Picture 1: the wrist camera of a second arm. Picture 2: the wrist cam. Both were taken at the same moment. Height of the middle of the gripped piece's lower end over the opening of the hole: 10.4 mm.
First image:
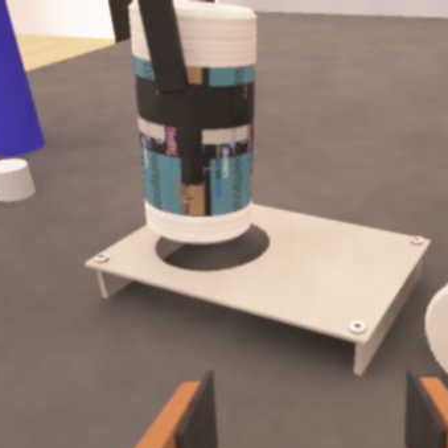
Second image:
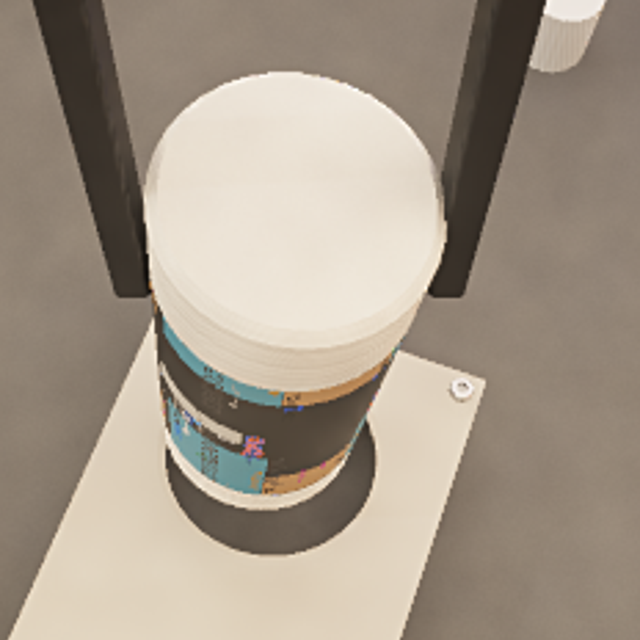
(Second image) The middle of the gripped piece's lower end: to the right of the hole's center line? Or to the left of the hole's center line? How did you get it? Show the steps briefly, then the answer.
Leading end at (259, 420), hole at (271, 454)
Gap along the axis ≈ 10.4 mm
Pushed straight in, it lands at (258, 438)
Its miss has a component of 13.6 px left
Scale that way ≈ 3.88 px/mm
Offset = 13.6 / 3.88 = 3.5 mm
So: left
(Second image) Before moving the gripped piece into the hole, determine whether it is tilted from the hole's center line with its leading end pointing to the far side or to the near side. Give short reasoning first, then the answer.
Leading end at (259, 420)
50 mm back along its center line: (277, 321)
If it were straight, that would be at (263, 302)
The difference has a component of 16.8 px to the near side
At about 4.54 px/mm, that's 16.8 / 4.54 = 3.7 mm
Its top leans asin(3.7 / 50) = 4° that way, so its leading end points to the far side
So: far side
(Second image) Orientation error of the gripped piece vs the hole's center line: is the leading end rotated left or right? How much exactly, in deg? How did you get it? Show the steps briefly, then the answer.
Leading end at (259, 420)
50 mm back along its center line: (277, 321)
If it were straight, that would be at (263, 302)
The difference has a component of 15.0 px right
At about 5.15 px/mm, that's 15.0 / 5.15 = 2.9 mm
Its top leans asin(2.9 / 50) = 3° that way, so its leading end points left
So: left, 3 deg
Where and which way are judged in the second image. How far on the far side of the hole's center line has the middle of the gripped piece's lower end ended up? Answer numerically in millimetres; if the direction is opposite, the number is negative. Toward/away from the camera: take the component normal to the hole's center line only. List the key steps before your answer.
The second image: leading end at (259, 420), hole at (271, 454)
The first image: leading end at (199, 223), hole at (213, 241)
Let g be the gap along the axis, d the offset away from the second image's camera, and s the offset to the right in the second image
s ≈ -3.5 mm
In the second image it looks 8.1 mm out along the axis: 0.41 g + 0.91 d + 0.02 s = 8.1
In the first image it looks 8.4 mm out along the axis: 0.89 g + 0.15 d + 0.43 s = 8.4
Solving: g = 10.4 mm, d = 4.3 mm
So: 4.3
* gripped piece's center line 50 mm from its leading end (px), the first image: (196, 111)
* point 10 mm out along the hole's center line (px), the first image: (210, 222)
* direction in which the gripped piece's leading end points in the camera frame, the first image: [-0.08, 0.83, 0.54]
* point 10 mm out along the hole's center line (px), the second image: (272, 437)
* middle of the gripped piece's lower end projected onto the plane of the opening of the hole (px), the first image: (202, 243)
